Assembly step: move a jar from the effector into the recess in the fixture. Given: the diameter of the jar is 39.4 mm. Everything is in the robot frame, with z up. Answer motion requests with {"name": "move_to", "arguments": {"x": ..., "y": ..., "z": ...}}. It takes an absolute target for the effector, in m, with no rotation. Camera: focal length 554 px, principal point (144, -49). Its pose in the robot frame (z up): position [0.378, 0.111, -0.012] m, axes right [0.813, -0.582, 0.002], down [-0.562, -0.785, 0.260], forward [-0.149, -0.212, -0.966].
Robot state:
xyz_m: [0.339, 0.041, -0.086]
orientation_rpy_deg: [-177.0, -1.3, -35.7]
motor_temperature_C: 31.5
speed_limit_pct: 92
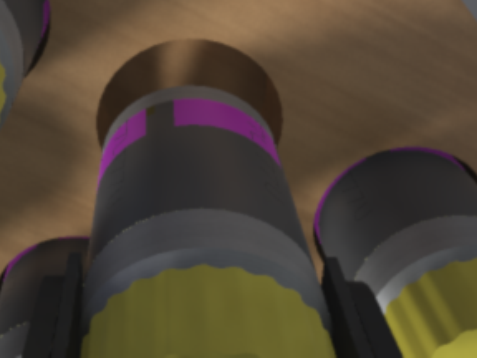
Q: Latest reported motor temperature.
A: 31.5 C
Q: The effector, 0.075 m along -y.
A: {"name": "move_to", "arguments": {"x": 0.339, "y": -0.034, "z": -0.086}}
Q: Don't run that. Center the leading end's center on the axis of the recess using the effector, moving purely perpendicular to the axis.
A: {"name": "move_to", "arguments": {"x": 0.343, "y": 0.047, "z": -0.086}}
